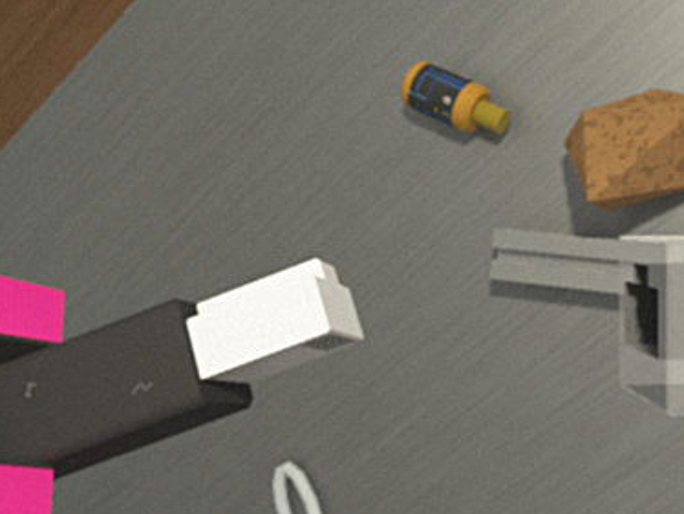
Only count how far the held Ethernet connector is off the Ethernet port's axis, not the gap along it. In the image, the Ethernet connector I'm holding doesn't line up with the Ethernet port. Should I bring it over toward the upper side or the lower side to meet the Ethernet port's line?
lower

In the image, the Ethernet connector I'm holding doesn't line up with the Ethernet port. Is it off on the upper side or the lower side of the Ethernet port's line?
upper

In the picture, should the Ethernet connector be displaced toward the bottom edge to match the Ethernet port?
Yes

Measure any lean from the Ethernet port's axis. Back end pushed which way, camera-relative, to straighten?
Toward the camera.

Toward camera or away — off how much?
9.4 mm away from the camera.

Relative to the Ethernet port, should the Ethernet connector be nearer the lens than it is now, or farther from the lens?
Nearer

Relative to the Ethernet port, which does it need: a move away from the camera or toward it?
toward

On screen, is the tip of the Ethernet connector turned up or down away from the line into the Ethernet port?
up
